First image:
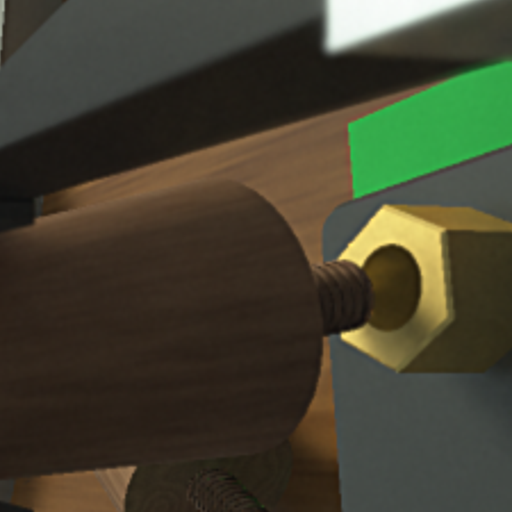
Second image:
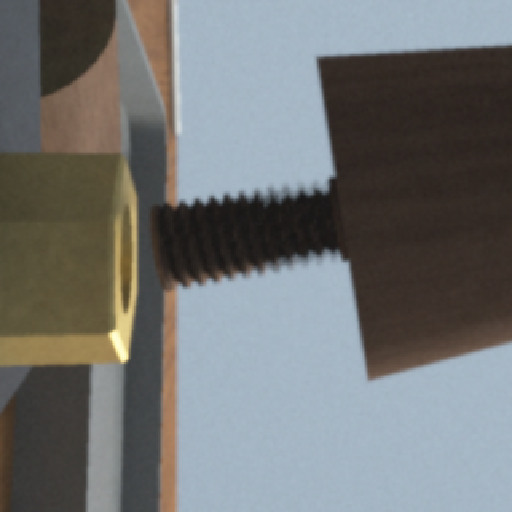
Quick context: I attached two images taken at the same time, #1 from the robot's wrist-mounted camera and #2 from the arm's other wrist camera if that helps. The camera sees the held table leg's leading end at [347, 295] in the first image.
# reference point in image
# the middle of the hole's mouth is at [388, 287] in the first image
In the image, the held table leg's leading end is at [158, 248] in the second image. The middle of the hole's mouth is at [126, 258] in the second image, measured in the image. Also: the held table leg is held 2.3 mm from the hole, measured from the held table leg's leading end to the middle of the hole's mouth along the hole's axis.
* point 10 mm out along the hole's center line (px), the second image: [248, 257]
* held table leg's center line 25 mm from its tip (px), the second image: [444, 201]
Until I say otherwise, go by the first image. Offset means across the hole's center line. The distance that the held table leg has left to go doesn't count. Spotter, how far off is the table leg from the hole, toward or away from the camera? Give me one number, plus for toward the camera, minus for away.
-3.0 mm
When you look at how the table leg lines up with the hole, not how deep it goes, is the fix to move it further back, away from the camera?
No
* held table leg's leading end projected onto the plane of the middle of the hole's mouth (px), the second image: [130, 248]
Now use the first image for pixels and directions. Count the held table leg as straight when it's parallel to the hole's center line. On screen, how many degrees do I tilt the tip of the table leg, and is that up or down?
9°, down
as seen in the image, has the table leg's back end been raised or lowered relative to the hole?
it's been lowered.
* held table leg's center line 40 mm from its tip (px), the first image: [9, 353]
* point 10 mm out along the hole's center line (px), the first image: [303, 286]
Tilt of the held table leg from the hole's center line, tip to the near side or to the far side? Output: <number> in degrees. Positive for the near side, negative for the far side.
-3
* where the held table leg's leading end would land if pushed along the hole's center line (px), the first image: [367, 295]
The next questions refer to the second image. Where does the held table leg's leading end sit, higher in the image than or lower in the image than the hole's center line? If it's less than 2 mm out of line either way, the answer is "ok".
ok
